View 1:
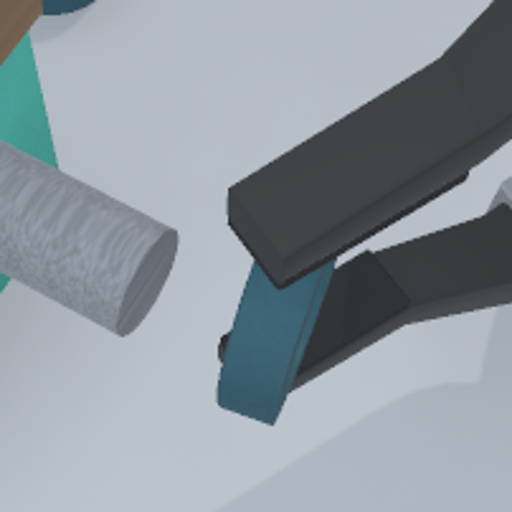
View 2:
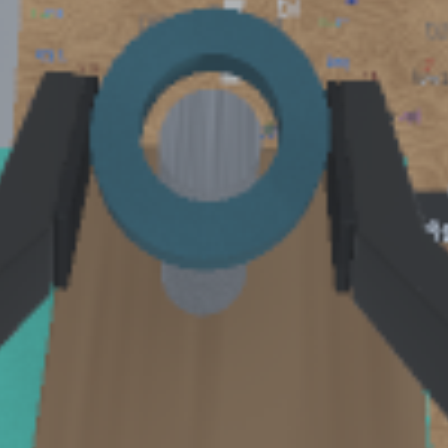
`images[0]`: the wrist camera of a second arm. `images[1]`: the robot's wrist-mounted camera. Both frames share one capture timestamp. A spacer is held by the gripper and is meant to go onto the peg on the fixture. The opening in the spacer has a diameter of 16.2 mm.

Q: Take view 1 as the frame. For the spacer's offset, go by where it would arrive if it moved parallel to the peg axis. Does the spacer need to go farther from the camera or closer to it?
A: Closer to the camera, by 2.3 mm.
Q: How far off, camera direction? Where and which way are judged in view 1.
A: 2.3 mm too far from the camera.
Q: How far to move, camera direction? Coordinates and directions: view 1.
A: 2.3 mm toward the camera.
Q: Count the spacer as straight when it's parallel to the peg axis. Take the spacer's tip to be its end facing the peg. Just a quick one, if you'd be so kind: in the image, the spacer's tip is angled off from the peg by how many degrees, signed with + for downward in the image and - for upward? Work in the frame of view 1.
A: +9°
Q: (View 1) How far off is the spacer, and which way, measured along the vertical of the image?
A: 5.0 mm toward the top
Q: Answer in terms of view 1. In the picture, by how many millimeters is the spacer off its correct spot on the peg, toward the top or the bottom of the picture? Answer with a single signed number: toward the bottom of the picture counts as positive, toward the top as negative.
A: -5.0 mm
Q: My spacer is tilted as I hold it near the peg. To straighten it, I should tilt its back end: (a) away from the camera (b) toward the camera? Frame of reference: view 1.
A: b
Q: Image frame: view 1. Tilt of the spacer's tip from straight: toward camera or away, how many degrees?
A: Toward, 4°
